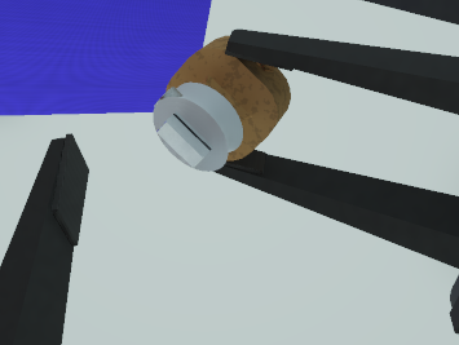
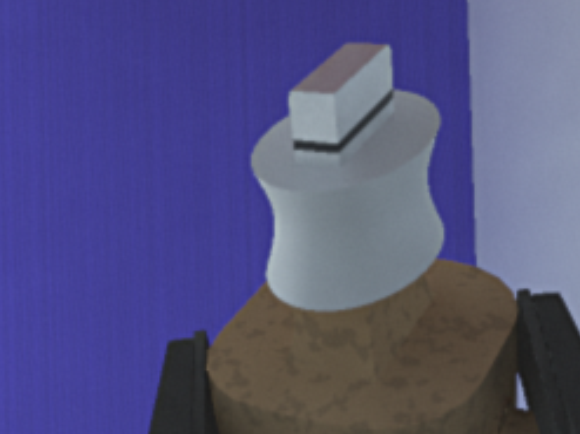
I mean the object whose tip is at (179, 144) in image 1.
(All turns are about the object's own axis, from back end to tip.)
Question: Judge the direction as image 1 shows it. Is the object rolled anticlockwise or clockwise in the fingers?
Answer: Clockwise

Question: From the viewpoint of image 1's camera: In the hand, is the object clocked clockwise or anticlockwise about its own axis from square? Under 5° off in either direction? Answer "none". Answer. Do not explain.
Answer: Clockwise

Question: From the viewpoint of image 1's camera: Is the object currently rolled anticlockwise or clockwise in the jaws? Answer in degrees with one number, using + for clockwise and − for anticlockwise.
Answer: 27

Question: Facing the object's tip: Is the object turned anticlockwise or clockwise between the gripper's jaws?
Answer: Clockwise
